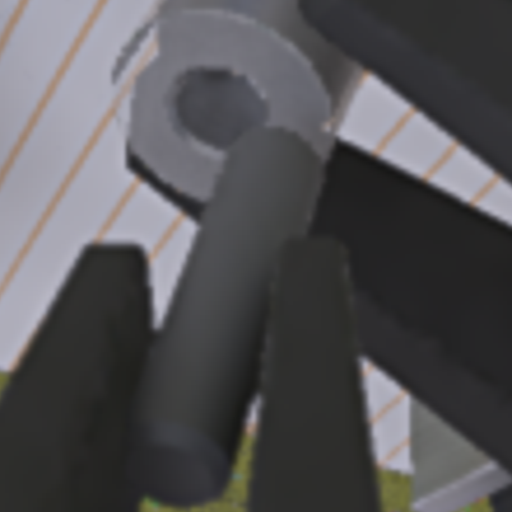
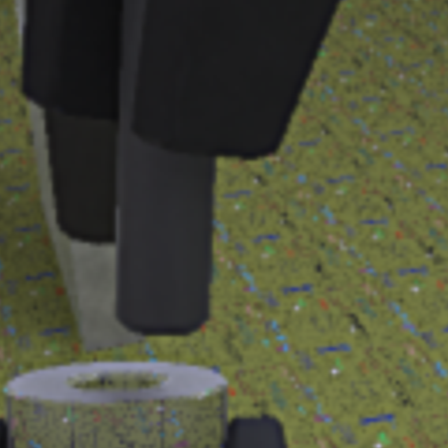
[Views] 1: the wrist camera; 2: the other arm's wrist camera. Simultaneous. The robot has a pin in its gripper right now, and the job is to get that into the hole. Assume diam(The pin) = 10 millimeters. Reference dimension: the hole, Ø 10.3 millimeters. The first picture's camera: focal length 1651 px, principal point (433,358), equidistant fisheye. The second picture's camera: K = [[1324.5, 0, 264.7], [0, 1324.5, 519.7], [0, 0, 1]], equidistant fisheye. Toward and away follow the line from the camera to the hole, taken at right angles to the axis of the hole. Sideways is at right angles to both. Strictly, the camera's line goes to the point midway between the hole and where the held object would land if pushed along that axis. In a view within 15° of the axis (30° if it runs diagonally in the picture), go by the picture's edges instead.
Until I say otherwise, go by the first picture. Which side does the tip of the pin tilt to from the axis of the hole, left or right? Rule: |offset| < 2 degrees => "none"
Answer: left

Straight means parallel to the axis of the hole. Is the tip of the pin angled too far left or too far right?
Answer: Too far left
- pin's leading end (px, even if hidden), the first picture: (276,160)
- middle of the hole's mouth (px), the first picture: (218,113)
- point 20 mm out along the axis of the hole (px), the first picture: (155,227)
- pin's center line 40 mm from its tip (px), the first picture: (179,443)
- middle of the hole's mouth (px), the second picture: (116,380)
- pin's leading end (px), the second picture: (162,329)
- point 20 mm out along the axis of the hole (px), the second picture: (112,198)
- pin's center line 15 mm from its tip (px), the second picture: (166,185)
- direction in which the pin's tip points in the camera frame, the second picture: [-0.04, 0.94, 0.35]
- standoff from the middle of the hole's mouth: 7 mm
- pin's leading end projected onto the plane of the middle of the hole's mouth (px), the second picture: (163,390)
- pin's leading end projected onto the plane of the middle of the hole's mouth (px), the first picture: (294,125)

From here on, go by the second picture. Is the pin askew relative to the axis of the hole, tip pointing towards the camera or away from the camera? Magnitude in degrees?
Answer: away, 4 degrees

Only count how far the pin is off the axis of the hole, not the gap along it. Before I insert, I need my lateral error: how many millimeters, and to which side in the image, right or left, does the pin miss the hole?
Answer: 5 mm, right

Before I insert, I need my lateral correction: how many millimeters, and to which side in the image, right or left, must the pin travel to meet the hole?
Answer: 5 mm, left
